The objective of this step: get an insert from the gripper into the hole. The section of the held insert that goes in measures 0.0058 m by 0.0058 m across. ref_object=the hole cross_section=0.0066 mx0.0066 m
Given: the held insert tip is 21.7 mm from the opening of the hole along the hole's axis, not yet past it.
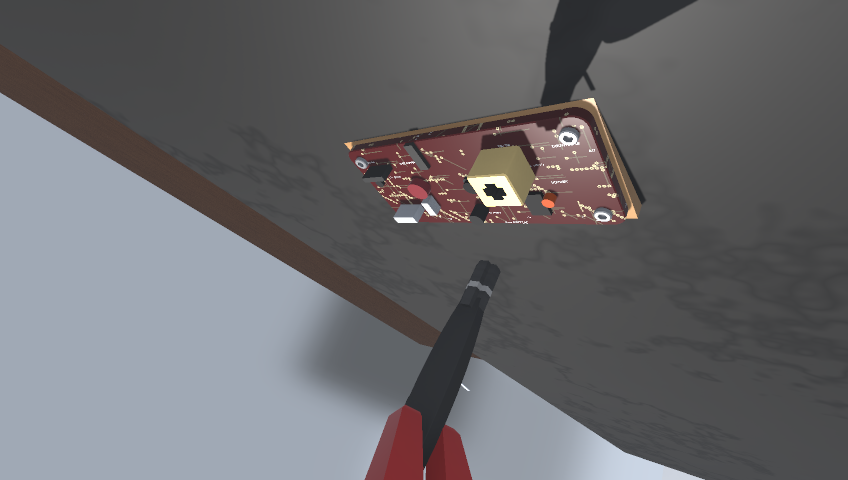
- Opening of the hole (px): (494, 192)
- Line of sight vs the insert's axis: 64°

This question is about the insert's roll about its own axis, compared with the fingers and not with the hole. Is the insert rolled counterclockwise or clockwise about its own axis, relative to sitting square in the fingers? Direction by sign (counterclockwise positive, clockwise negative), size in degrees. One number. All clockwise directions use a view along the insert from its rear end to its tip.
-19

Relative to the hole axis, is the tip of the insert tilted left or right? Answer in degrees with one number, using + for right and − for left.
0
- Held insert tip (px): (489, 266)
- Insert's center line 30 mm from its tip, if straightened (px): (440, 378)
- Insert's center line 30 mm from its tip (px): (440, 378)
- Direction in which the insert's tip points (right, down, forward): [0.44, -0.79, 0.44]
